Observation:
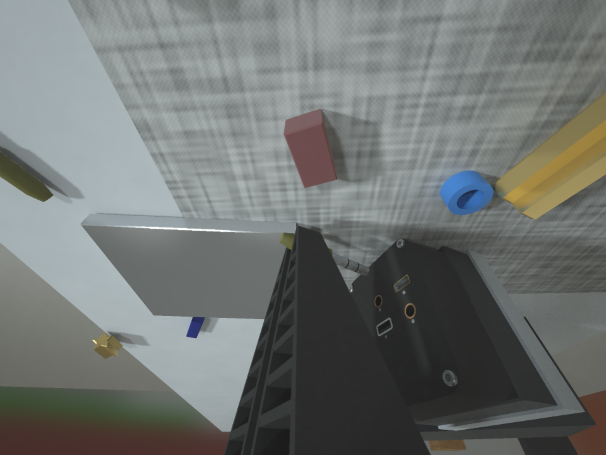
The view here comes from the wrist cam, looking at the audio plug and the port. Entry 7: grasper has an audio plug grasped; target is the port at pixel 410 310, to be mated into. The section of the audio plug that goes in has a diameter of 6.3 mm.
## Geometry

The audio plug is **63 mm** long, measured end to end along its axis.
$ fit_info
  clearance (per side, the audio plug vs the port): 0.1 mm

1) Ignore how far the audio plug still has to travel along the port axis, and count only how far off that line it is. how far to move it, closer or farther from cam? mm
closer, 28 mm
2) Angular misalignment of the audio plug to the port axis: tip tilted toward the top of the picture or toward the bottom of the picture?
Down
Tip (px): (367, 272)
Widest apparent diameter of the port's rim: 12 px
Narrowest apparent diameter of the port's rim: 9 px
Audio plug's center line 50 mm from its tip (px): (300, 244)
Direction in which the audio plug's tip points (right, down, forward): [0.89, 0.38, 0.25]
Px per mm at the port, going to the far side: 1.4
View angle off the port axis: 47°
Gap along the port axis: 14 mm
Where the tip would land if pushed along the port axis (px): (385, 277)
